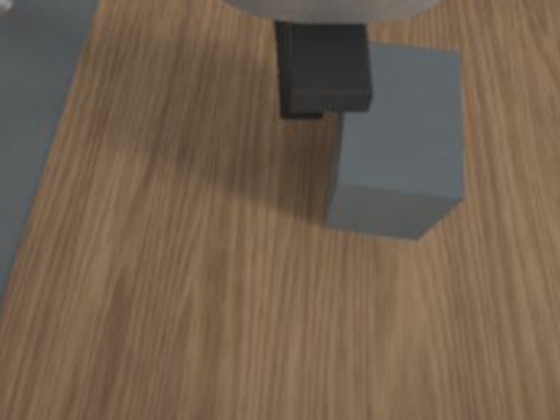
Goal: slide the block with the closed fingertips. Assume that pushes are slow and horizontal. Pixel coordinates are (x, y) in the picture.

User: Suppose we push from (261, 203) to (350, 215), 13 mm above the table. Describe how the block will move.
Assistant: It slides, and turns counterclockwise by about 25° (seen from above).
